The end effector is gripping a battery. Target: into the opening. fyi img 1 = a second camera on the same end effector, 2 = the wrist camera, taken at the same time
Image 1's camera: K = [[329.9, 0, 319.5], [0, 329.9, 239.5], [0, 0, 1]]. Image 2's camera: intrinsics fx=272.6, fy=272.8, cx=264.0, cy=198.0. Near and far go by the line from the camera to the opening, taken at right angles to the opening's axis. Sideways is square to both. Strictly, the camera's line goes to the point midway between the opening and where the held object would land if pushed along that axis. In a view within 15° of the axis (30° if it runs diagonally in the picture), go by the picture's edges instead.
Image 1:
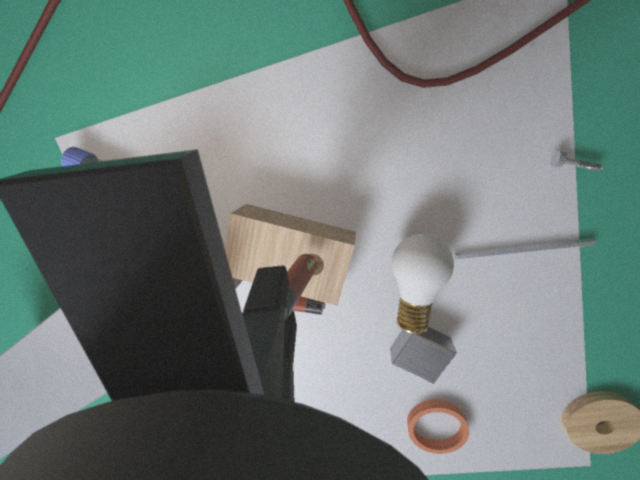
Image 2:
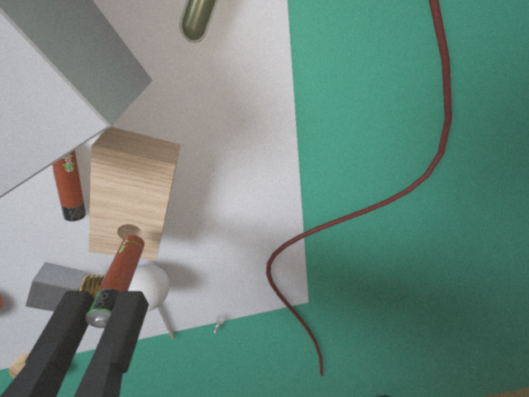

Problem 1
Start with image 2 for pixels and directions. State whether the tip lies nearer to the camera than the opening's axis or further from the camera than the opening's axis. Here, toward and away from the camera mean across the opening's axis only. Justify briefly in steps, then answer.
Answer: Image 2: tip at [133, 243], opening at [129, 233]
Image 1: tip at [307, 263], opening at [312, 264]
Let g be the gap along the axis, d the offset away from image 2's camera, and s the offset to the right in image 2
s ≈ 3.4 mm
In image 2 it looks 4.2 mm out along the axis: 0.68 g + 0.73 d - 0.01 s = 4.2
In image 1 it looks -2.4 mm across the axis (right is positive): 1.0 d = -2.4
Solving: g = 8.8 mm, d = -2.4 mm
=> Nearer
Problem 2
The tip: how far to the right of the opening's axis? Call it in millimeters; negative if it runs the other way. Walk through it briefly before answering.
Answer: Tip at [133, 243], opening at [129, 233]
Gap along the axis ≈ 8.8 mm
Pushed straight in, it lands at [137, 231]
Its miss has a component of 7.1 px to the right
Scale that way ≈ 2.07 px/mm
Offset = 7.1 / 2.07 = 3.4 mm
=> +3.4
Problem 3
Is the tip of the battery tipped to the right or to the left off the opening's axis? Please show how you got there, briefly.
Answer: Tip at [133, 243]
30 mm back along its center line: [113, 289]
If it were straight, that would be at [115, 294]
The difference has a component of 3.5 px to the left
At about 2.69 px/mm, that's 3.5 / 2.69 = 1.3 mm
Its back end leans asin(1.3 / 30) = 2° that way, so its tip points to the right
=> Right
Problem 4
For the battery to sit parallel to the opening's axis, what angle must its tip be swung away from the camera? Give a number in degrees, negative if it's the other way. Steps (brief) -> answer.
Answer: Tip at [133, 243]
30 mm back along its center line: [113, 289]
If it were straight, that would be at [115, 294]
The difference has a component of 3.8 px nearer to the camera
At about 1.62 px/mm, that's 3.8 / 1.62 = 2.3 mm
Its back end leans asin(2.3 / 30) = 4° that way, so its tip points further from the camera
=> -4
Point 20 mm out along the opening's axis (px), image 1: [305, 281]
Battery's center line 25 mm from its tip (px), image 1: [291, 287]
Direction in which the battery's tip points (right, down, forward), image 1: [0.22, -0.31, 0.92]
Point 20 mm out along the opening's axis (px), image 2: [118, 261]
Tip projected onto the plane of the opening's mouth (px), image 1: [310, 257]
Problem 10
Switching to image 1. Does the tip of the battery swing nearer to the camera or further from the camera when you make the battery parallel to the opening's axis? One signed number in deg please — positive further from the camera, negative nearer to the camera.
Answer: +3
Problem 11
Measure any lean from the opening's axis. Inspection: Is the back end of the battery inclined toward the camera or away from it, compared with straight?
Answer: The back end is inclined 3° away from the camera.
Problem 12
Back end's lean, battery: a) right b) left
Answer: b
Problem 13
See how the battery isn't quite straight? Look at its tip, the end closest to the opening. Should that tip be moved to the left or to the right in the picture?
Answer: Left
